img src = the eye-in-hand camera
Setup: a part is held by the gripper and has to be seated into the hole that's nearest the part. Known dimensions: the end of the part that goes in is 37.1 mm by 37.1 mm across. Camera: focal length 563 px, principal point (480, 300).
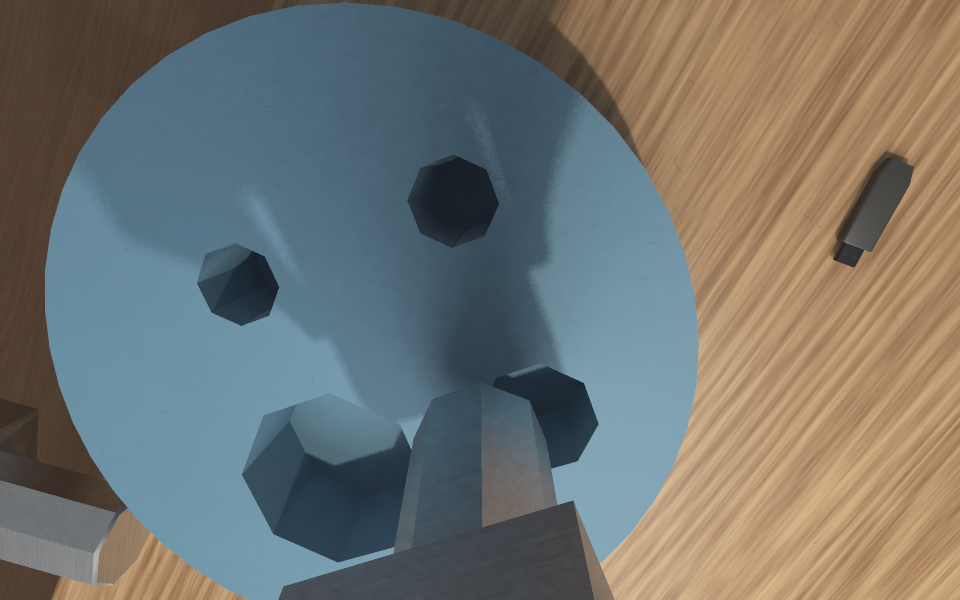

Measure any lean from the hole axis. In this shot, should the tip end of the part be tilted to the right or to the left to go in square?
It should be tilted to the right.

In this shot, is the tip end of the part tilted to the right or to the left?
It's tilted to the left.

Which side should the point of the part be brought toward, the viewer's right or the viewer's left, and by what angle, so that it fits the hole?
The viewer's right, 6°

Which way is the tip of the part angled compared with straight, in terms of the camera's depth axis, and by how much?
Toward the camera, 8°

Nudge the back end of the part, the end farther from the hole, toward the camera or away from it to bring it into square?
Toward the camera

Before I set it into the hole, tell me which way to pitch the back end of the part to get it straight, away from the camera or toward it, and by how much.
Toward the camera by 8°

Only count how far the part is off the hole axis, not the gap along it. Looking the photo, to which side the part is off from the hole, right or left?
Left

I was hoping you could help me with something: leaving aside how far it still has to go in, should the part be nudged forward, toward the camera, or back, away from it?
back

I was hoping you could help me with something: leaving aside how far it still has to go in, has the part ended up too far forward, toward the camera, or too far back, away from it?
forward
